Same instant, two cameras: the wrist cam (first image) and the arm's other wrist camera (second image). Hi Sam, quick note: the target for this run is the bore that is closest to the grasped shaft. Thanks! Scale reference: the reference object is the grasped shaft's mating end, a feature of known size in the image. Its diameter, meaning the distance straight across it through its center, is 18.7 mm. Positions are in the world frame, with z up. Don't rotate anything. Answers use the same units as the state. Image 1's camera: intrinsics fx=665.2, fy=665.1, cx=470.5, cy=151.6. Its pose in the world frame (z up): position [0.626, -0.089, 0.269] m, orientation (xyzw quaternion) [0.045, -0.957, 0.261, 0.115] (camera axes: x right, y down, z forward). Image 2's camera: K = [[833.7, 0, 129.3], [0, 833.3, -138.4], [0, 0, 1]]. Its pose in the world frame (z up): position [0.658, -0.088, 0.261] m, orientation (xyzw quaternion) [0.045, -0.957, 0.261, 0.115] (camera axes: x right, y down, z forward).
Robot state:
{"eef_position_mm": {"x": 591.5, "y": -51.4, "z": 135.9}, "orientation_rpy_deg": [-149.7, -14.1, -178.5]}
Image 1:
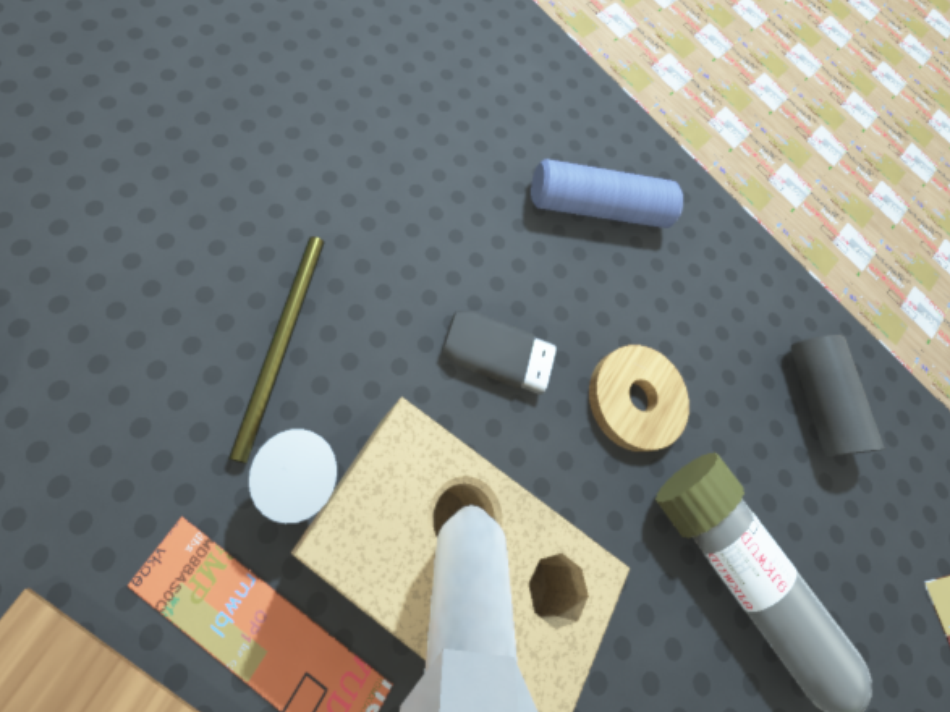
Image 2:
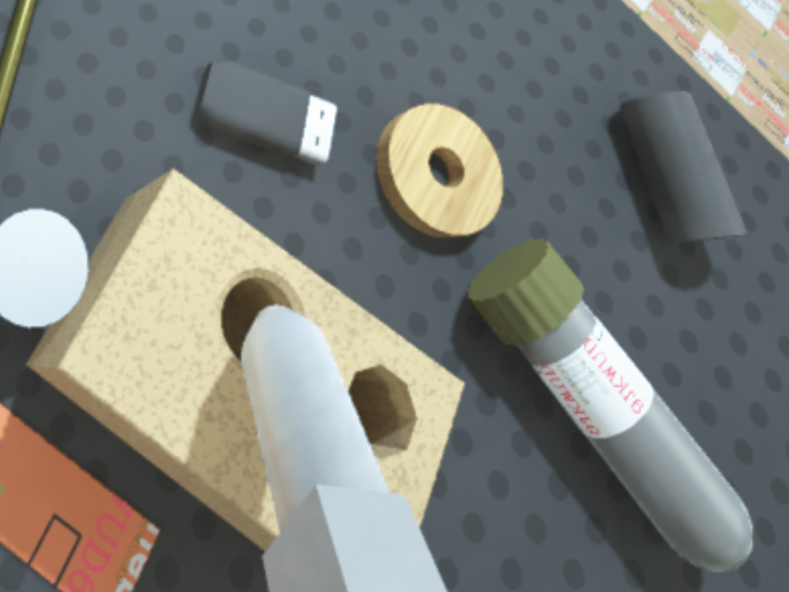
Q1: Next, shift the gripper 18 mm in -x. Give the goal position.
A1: {"x": 573.5, "y": -51.4, "z": 135.9}
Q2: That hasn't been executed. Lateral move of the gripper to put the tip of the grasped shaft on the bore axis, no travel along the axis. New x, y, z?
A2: {"x": 590.6, "y": -52.9, "z": 135.9}
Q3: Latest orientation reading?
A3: [-149.7, -14.1, -178.5]
